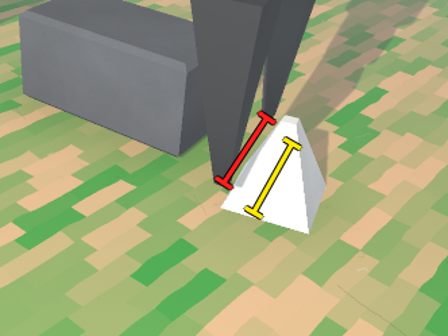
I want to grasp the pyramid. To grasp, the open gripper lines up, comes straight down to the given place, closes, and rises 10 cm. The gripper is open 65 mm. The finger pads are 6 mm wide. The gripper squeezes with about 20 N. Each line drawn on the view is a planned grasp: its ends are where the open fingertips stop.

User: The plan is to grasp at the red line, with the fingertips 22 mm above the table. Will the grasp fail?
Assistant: Yes.
